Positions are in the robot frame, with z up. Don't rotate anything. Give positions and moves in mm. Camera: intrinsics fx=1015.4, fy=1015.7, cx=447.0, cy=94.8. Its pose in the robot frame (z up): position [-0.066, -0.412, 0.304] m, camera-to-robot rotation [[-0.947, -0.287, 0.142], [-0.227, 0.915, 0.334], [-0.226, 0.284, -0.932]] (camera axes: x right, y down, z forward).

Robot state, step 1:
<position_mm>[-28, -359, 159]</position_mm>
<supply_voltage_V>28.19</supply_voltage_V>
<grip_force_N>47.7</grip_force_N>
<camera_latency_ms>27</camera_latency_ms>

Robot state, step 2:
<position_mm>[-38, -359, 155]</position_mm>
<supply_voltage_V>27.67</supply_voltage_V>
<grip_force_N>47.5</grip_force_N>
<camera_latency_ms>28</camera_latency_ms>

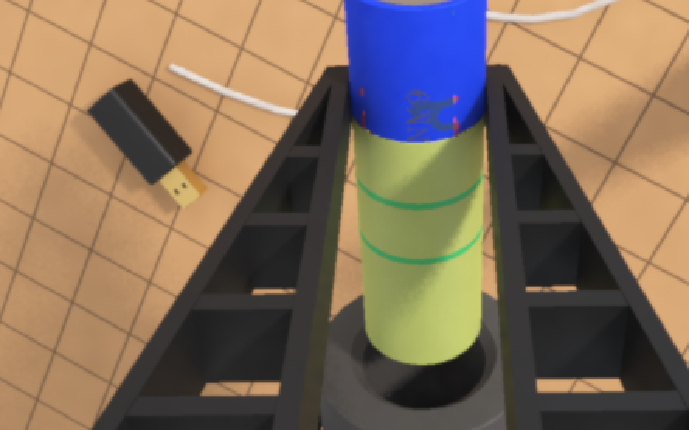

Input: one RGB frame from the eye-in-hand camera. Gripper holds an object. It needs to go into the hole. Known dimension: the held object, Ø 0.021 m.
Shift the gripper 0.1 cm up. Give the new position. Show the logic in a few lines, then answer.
Now at [-38, -359, 155]
Move by [0, 0, 1]
x: -38 + 0 = -38
y: -359 + 0 = -359
z: 155 + 1 = 156
Answer: [-38, -359, 156]

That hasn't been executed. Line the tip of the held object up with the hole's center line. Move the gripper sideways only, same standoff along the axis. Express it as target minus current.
[0, 0, 0]
